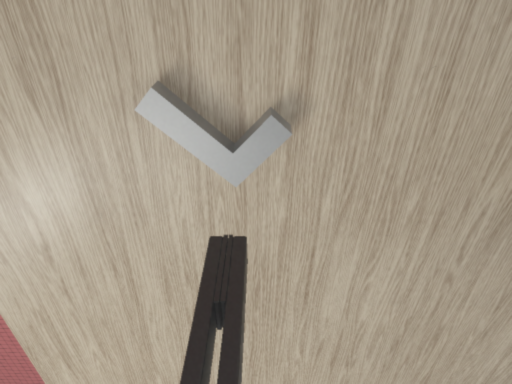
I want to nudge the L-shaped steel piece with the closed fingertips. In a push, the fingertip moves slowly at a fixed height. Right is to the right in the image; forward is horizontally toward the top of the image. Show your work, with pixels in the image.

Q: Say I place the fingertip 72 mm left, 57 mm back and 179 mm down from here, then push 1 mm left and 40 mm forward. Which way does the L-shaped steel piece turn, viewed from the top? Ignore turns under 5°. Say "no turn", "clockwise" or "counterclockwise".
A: Center of mass: (218, 137)
Path: (166, 151) to (157, 105)
Looking along the push, its line passes 46 mm left of the center of mass.
Pushing on the left turns it clockwise.
Answer: clockwise
